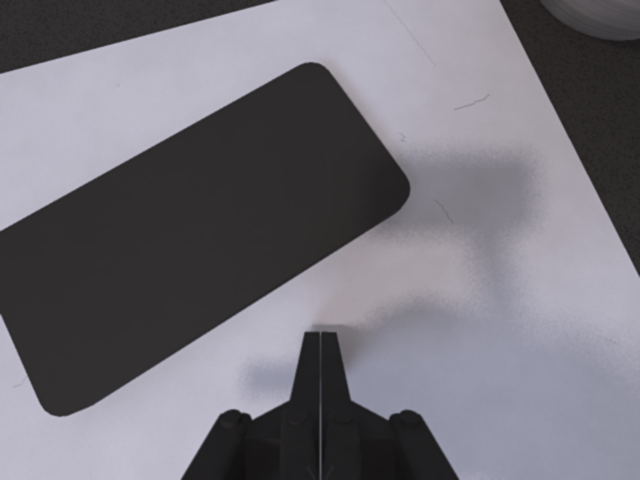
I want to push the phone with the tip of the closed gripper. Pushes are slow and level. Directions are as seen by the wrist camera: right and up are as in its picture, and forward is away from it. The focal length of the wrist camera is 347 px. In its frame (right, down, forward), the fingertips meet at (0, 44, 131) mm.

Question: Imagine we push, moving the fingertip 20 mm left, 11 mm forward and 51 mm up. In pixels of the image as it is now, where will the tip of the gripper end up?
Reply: (271, 223)

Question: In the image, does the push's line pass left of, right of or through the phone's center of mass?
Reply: Right of it

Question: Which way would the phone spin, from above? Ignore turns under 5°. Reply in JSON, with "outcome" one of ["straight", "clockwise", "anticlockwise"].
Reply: {"outcome": "anticlockwise"}
